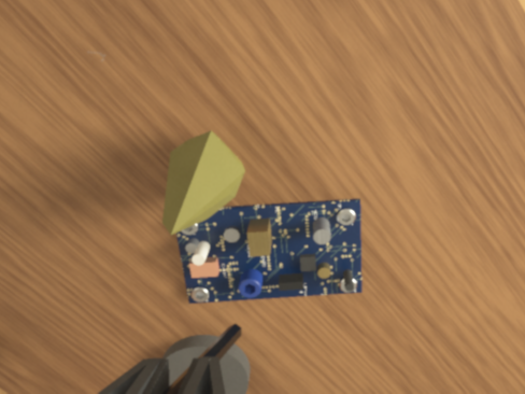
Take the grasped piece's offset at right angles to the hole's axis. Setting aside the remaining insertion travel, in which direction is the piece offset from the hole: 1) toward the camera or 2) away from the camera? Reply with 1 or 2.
1
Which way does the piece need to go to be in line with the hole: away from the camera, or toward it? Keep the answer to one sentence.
It needs to go away from the camera.
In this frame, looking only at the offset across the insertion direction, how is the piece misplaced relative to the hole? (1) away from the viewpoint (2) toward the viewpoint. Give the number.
2
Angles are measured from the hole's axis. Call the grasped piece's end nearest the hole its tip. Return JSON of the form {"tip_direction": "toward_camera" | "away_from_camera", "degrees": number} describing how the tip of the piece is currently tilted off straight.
{"tip_direction": "away_from_camera", "degrees": 23}
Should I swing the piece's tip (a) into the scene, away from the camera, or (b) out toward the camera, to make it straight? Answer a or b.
b
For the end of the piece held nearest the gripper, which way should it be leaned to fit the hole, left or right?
right
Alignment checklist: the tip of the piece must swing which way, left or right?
left
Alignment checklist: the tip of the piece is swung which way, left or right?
right
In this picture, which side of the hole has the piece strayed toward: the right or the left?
It has strayed toward the left.
